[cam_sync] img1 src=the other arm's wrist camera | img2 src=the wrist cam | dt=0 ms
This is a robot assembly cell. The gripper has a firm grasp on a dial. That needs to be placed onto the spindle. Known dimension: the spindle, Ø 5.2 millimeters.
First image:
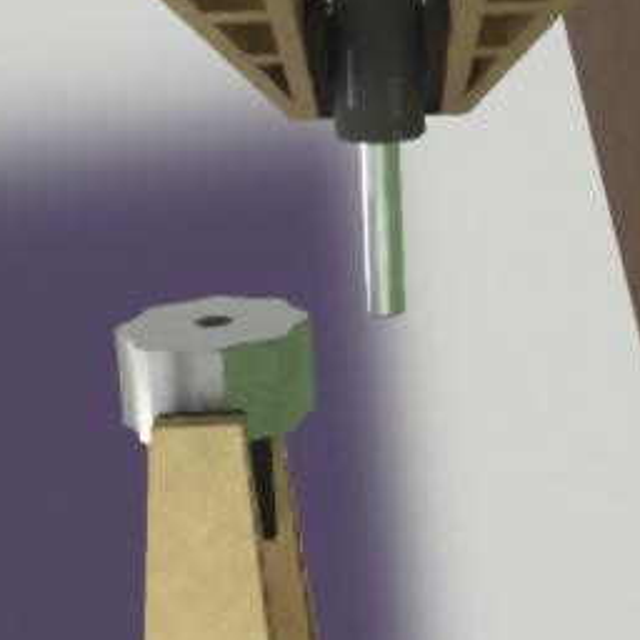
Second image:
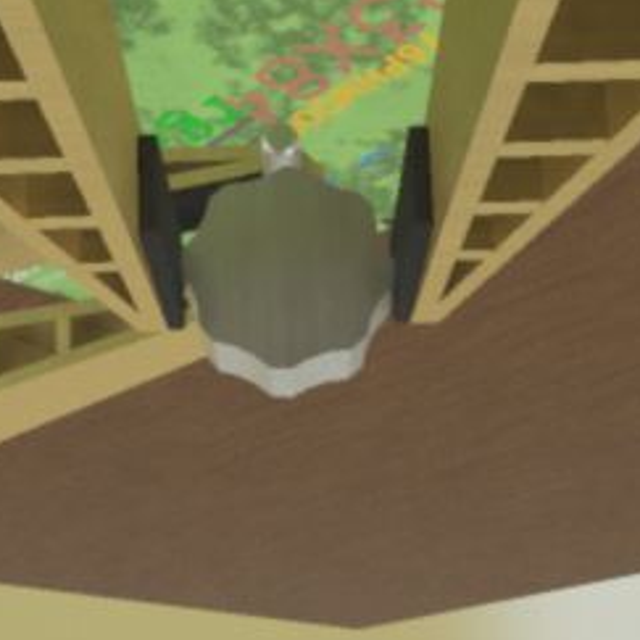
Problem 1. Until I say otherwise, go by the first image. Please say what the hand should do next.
Move the dial 24 mm right and 2 mm closer to the camera. Then slide it straight on.
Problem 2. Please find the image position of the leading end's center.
(213, 321)
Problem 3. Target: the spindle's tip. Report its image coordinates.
(386, 314)
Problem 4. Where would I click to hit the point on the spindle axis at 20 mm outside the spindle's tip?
(391, 448)
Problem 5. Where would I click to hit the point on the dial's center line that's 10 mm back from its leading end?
(218, 389)
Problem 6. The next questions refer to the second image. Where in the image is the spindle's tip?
(280, 137)
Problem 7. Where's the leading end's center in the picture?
(288, 301)
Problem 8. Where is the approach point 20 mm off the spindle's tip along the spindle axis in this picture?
(278, 65)
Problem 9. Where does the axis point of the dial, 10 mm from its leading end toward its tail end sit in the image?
(287, 275)
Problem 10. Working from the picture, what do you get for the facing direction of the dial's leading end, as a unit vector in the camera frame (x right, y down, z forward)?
[0.00, 0.19, 0.98]
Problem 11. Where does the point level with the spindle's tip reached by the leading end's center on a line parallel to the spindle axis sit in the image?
(288, 302)
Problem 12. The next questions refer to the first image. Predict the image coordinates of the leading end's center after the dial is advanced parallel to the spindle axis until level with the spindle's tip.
(213, 319)
